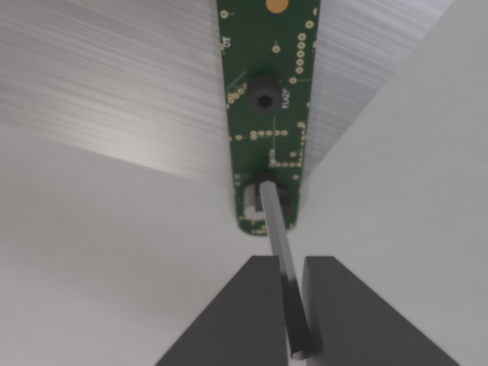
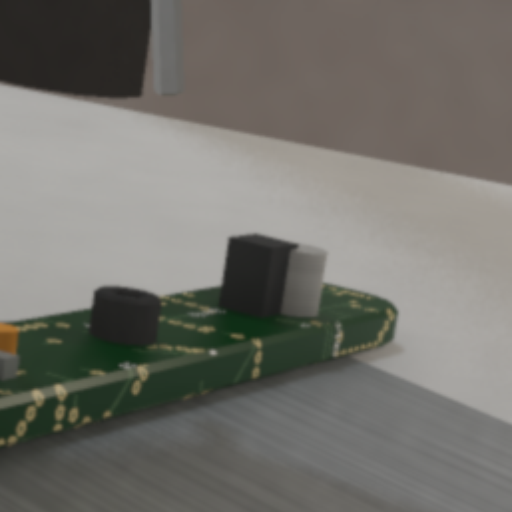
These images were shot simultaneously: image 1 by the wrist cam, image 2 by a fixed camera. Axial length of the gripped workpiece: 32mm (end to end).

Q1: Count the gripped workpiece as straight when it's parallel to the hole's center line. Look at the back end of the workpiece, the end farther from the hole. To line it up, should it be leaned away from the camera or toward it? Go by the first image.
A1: Away
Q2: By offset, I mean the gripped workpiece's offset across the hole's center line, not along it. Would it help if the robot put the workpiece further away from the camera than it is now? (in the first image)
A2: No
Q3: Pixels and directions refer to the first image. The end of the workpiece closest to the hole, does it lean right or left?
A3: It leans left.
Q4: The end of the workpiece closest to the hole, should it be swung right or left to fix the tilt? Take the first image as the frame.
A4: It should be swung right.
